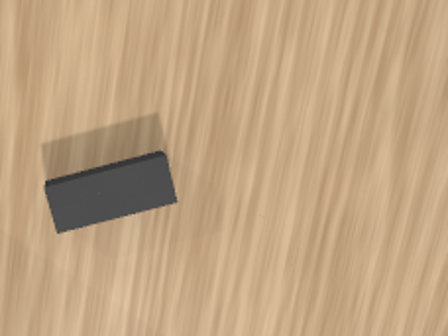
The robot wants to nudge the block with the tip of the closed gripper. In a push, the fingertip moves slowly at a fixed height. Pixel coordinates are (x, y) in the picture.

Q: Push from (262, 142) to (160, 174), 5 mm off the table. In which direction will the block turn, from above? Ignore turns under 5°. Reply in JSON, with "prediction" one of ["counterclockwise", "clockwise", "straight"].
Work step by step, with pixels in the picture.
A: In the picture, it goes mostly left.
The center of mass is at (109, 191).
The push's line passes through the center of mass.
Pushing left, through the center of mass, slides it with almost no turn.
Answer: {"prediction": "straight"}
